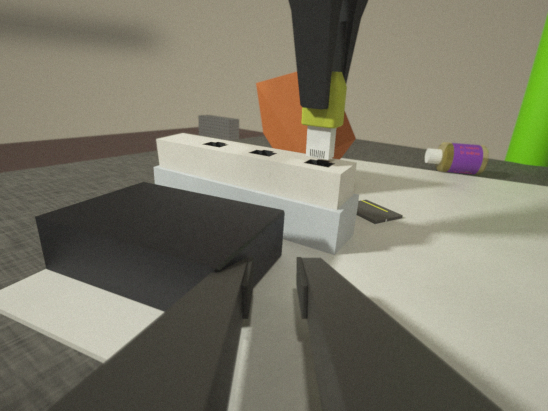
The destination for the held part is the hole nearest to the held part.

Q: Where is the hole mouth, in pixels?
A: (319, 163)
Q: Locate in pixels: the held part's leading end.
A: (319, 156)
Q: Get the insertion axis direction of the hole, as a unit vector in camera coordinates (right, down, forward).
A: [-0.02, 0.91, 0.42]
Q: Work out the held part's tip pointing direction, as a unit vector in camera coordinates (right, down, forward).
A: [-0.02, 0.91, 0.42]
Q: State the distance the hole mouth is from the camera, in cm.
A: 16.4 cm
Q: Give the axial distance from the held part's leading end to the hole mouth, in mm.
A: 3.1 mm
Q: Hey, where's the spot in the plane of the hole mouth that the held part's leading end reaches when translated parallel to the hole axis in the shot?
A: (319, 163)
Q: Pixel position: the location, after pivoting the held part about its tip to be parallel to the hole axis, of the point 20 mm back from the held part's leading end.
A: (323, 113)
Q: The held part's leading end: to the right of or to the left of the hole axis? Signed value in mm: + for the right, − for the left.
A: 0.0
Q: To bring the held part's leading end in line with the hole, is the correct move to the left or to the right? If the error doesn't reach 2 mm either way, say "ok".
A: ok
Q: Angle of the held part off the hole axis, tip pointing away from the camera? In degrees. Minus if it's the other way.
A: 0
